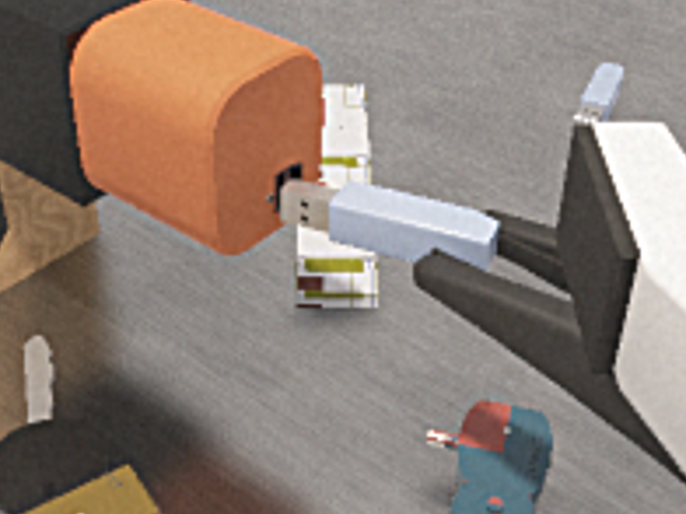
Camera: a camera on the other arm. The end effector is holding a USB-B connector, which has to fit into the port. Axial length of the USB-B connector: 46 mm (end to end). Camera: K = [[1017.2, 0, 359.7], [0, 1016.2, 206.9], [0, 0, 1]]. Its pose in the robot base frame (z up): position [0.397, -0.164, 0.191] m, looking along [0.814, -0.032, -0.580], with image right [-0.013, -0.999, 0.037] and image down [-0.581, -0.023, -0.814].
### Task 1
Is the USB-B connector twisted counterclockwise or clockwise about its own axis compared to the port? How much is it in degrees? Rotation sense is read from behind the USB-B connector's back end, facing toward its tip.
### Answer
Hard to tell from this view: probably between 12° clockwise and 30° counterclockwise. I'd look again from closer, or from another side.
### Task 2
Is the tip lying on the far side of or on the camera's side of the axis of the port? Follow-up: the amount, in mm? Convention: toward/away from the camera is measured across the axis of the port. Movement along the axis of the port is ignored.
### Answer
camera's side, 2.7 mm
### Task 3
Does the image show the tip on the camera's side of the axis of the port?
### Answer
yes
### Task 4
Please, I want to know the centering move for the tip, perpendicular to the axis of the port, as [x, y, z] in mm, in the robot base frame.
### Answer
[3.0, -2.3, 0.1]
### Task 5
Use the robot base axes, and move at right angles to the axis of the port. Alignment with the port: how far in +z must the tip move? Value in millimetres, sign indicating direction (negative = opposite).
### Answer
0.1
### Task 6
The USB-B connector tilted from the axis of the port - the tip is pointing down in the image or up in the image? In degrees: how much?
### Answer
down, 11°
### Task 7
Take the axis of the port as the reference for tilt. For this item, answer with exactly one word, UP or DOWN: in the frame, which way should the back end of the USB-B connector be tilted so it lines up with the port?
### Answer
DOWN
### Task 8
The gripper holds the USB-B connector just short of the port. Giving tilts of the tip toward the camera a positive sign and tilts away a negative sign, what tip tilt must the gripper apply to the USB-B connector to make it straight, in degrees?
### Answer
-10°
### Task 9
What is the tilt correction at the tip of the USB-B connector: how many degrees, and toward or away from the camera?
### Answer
10° away from the camera
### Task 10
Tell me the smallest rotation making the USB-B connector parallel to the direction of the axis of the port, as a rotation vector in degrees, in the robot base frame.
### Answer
[1, -1, -15]
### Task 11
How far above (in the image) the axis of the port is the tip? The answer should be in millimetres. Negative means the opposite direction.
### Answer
-2.6
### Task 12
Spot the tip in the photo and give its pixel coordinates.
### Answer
[287, 197]
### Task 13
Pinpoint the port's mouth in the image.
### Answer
[289, 185]
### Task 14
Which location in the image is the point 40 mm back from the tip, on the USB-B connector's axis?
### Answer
[463, 241]
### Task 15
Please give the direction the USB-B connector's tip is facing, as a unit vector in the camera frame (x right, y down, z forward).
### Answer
[-0.93, -0.23, 0.30]
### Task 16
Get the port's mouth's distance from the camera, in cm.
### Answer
22.5 cm
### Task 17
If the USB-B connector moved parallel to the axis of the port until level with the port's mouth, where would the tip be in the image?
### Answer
[278, 193]
